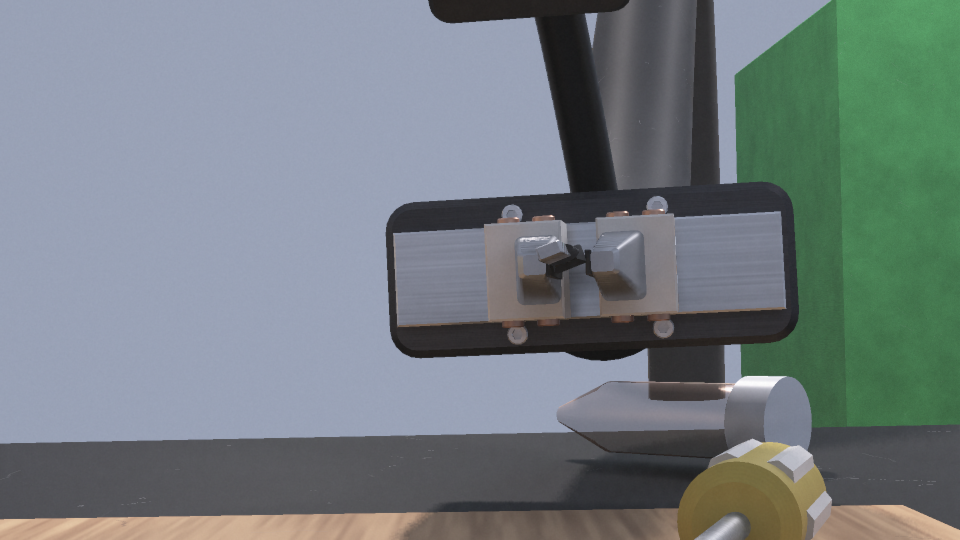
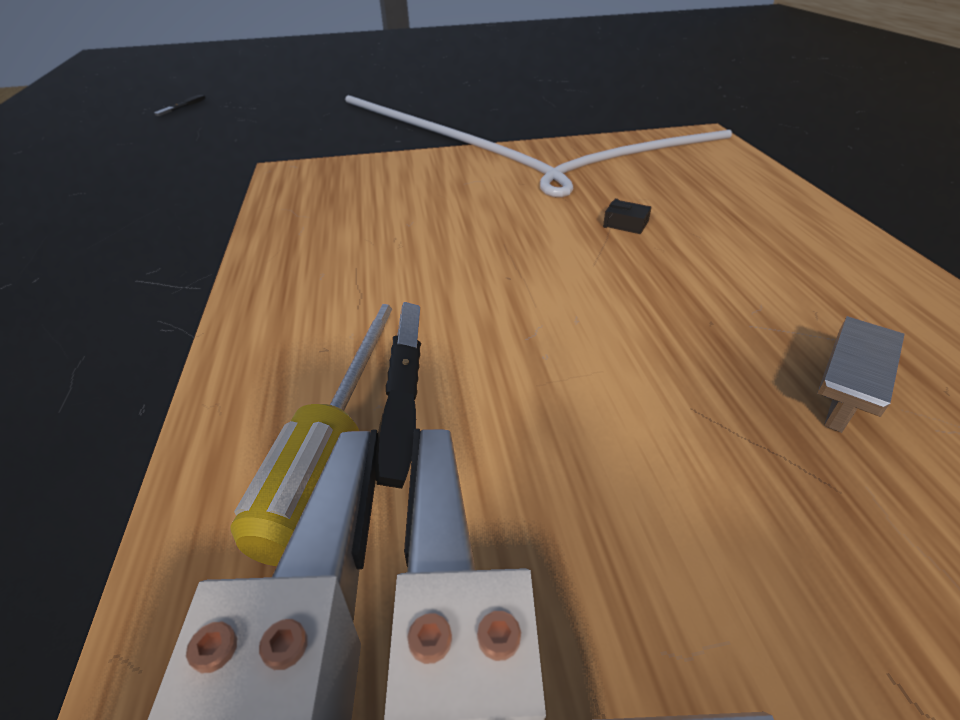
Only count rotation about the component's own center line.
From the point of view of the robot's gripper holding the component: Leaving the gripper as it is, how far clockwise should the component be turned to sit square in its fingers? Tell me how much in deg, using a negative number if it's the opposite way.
-19

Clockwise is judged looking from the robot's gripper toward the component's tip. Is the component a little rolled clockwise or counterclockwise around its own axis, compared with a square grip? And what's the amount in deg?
Clockwise, 19°

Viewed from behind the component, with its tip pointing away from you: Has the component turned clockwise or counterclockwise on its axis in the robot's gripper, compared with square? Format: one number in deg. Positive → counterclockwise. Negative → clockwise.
-19

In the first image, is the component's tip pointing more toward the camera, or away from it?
Toward
